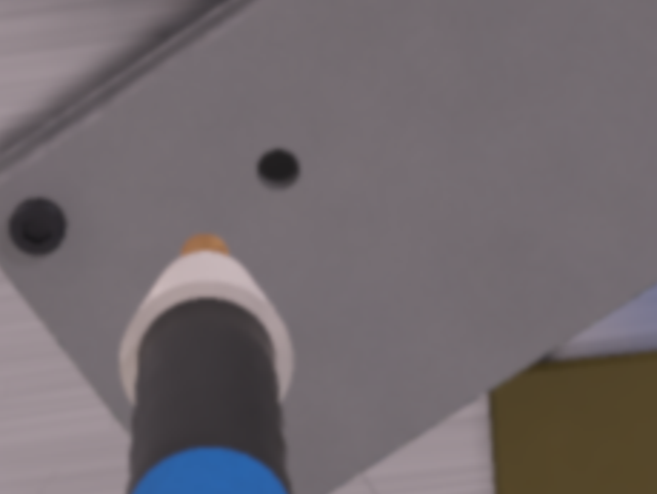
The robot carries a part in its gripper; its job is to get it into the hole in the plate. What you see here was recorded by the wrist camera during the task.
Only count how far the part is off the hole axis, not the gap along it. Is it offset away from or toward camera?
Toward

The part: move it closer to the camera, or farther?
Farther

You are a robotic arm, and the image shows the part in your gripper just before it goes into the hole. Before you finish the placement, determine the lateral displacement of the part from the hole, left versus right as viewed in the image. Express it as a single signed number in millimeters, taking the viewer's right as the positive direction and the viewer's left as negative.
-7 mm

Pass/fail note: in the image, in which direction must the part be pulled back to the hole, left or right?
Right
